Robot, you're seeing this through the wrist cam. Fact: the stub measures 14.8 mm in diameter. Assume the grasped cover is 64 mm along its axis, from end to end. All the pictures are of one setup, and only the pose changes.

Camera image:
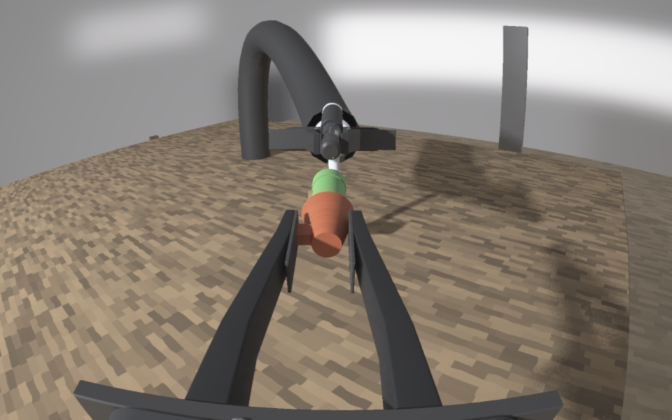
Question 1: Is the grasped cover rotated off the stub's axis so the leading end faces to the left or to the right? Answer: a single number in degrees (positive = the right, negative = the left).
0
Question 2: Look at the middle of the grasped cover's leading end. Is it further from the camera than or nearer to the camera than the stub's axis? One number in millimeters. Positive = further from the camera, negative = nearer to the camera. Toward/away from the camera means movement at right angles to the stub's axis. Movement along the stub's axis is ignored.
0.0
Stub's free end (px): [330, 151]

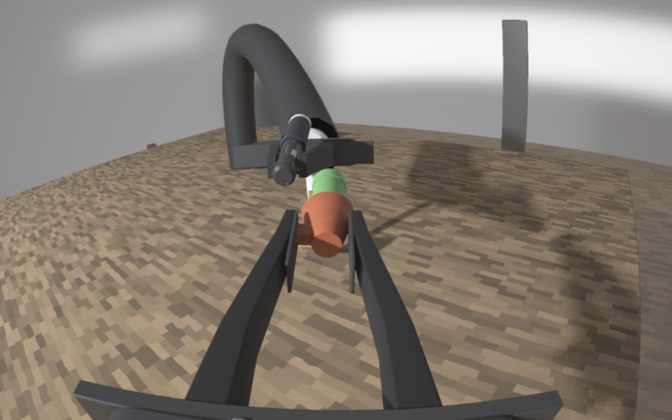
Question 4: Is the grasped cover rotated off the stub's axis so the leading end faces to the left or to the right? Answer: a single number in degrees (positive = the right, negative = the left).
0
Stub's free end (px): [283, 176]

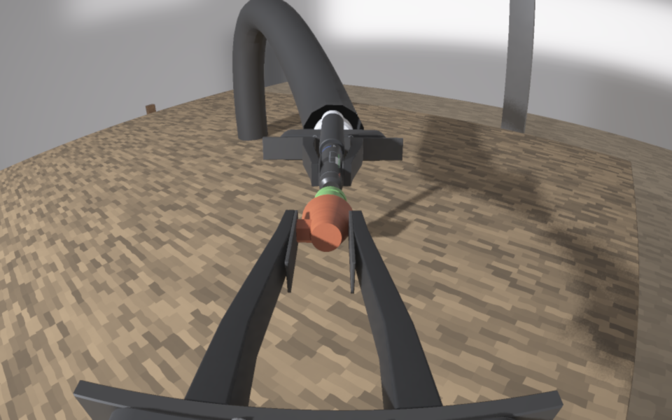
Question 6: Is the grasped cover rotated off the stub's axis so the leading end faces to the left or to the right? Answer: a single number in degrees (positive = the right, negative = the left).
1
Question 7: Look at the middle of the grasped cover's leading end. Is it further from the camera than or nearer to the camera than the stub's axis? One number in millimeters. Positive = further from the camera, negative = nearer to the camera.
0.4
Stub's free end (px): [330, 188]

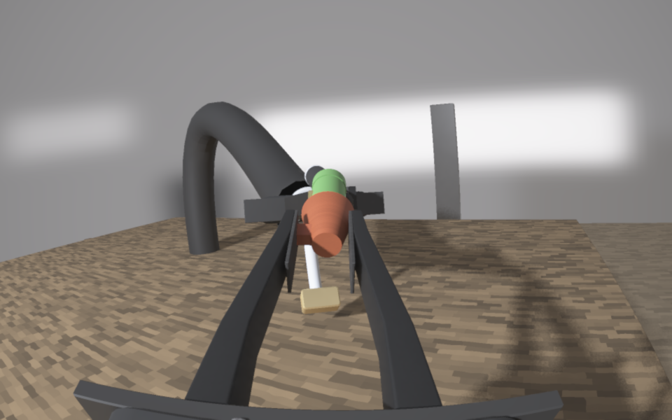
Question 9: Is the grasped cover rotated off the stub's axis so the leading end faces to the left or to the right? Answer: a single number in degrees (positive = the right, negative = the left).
11
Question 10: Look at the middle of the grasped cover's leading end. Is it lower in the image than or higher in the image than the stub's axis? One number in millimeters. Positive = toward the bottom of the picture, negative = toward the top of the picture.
-13.6
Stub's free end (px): [342, 204]

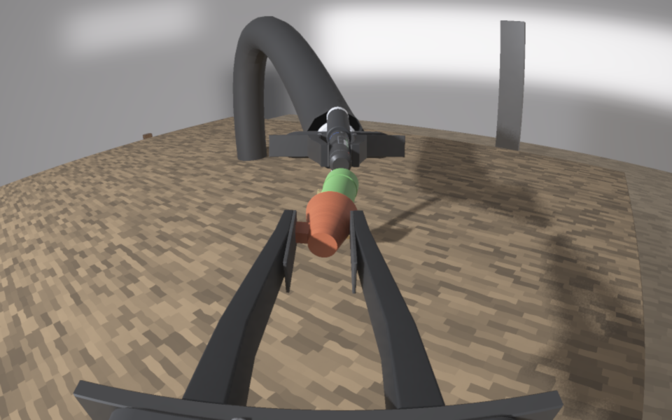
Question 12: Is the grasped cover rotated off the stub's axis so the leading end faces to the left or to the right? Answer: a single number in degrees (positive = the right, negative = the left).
9
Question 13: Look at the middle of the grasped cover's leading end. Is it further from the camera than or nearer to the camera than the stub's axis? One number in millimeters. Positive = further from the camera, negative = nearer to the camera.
0.1
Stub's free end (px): [340, 165]

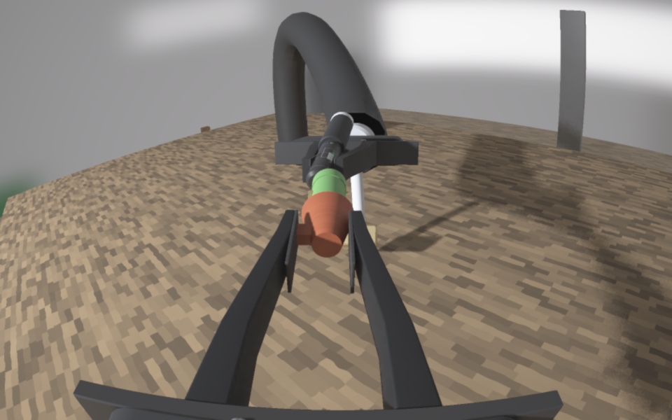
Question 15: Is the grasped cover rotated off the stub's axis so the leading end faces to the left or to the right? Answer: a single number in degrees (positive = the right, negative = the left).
-7
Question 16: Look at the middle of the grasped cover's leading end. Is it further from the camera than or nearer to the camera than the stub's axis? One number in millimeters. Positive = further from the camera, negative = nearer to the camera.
-3.1
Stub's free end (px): [317, 182]

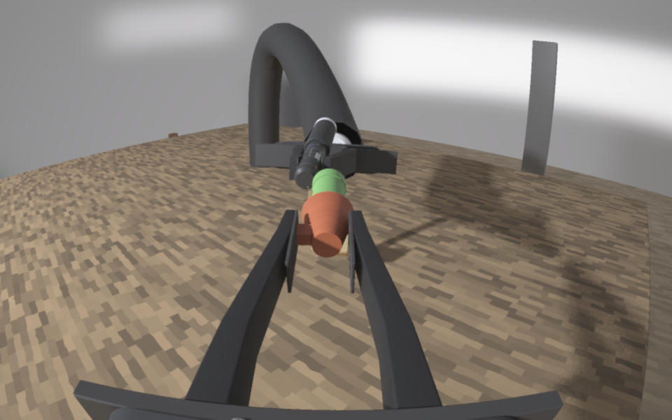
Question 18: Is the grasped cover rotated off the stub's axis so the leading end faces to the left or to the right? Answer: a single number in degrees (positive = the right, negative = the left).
-5
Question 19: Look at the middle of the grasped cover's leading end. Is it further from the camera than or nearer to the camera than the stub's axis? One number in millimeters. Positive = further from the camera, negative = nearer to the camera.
-5.0
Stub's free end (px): [305, 179]

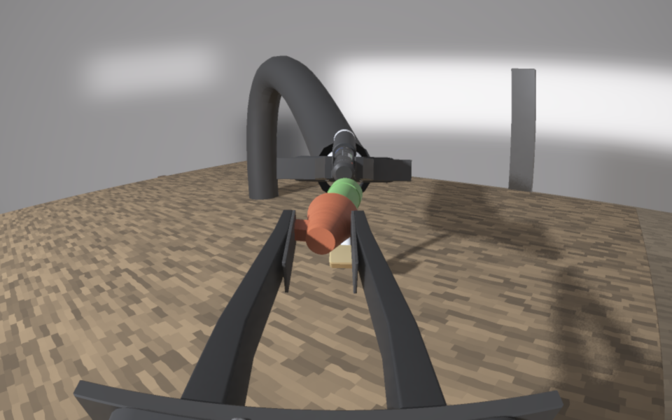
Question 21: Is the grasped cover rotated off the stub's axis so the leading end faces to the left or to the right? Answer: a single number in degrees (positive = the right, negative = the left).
10
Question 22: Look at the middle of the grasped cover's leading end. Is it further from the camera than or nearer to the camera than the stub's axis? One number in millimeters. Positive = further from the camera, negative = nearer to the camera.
4.5
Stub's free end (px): [343, 173]
